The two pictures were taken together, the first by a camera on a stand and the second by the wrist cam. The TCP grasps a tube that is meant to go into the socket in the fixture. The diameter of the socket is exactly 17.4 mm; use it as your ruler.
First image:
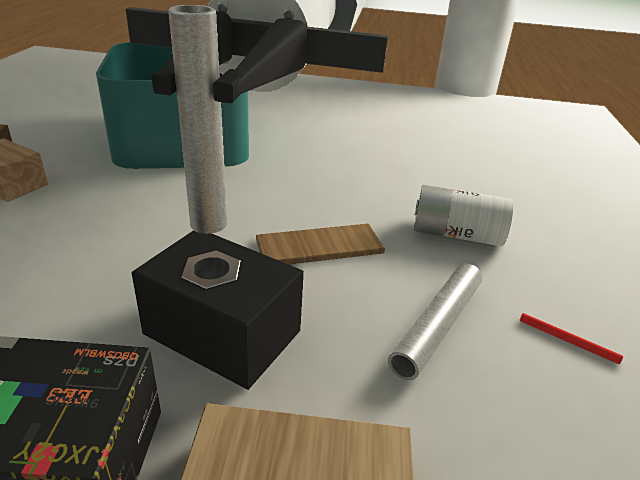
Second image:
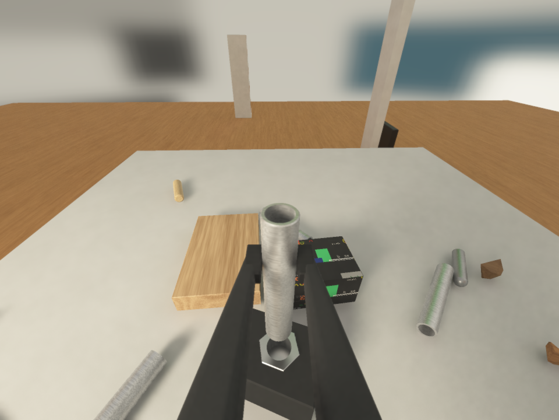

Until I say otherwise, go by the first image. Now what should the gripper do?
It's lined up and straight, so slide it straight in.
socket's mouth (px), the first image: (211, 268)
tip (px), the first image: (208, 223)
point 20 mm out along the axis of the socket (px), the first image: (209, 233)
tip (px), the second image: (278, 327)
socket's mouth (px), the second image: (279, 346)
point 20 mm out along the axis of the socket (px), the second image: (279, 332)
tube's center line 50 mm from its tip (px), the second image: (279, 277)
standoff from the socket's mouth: 26 mm
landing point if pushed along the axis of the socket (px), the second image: (278, 346)
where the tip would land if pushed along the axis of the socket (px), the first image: (212, 268)

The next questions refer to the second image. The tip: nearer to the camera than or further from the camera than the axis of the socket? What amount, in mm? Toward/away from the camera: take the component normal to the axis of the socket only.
0 mm
